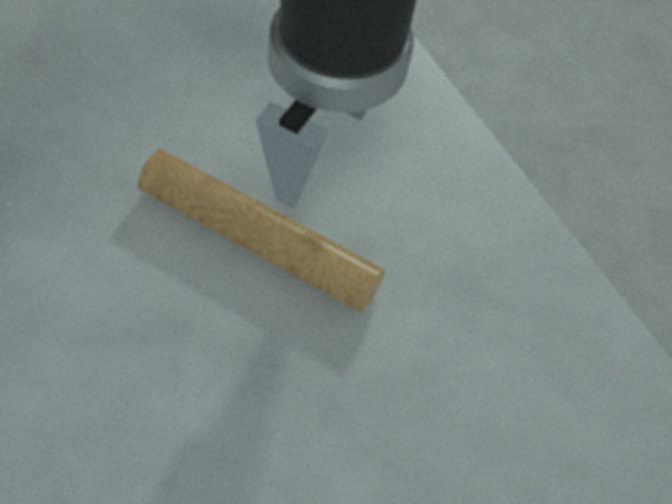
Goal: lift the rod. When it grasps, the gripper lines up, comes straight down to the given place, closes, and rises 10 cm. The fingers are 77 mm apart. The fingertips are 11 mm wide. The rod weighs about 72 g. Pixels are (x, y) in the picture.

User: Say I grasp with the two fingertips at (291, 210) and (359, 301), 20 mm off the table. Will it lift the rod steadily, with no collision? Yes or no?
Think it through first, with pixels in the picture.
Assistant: Way in: a finger hits the rod at (366, 291).
Answer: No
